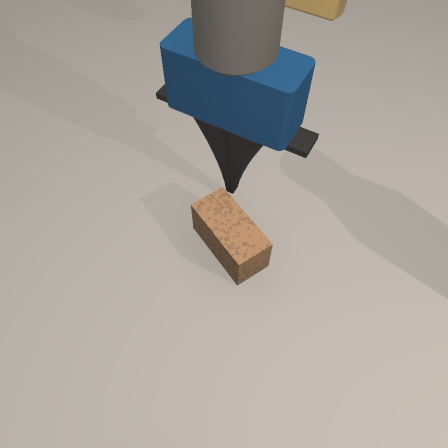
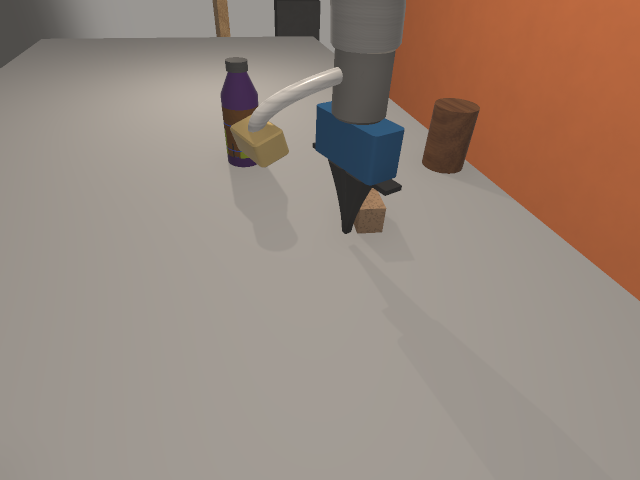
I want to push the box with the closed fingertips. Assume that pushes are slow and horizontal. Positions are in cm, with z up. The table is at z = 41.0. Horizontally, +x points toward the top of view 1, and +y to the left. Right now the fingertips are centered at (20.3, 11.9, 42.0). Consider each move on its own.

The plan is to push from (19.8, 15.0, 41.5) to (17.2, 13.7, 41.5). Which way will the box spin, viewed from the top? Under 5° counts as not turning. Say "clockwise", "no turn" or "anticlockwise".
no turn

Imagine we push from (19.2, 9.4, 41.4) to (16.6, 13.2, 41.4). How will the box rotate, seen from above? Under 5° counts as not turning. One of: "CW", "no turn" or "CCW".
CCW

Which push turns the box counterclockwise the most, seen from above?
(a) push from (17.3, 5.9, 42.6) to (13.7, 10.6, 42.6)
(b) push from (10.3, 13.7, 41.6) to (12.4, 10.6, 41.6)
(b)

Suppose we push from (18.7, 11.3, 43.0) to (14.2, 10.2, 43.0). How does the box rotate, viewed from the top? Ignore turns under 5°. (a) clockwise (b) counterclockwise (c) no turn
a

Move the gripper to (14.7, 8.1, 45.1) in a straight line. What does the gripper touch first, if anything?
Nothing

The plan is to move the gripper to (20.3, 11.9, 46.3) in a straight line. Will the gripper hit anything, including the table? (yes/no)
no

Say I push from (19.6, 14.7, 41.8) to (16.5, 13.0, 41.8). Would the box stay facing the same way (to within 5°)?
Yes

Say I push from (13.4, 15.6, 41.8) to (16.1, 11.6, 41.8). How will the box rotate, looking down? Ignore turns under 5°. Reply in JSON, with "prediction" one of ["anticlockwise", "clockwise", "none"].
{"prediction": "clockwise"}

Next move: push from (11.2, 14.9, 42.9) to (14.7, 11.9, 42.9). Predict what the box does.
It slides, and turns counterclockwise by about 25° (seen from above).

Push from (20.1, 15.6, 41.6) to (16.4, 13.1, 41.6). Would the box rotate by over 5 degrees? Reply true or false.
false
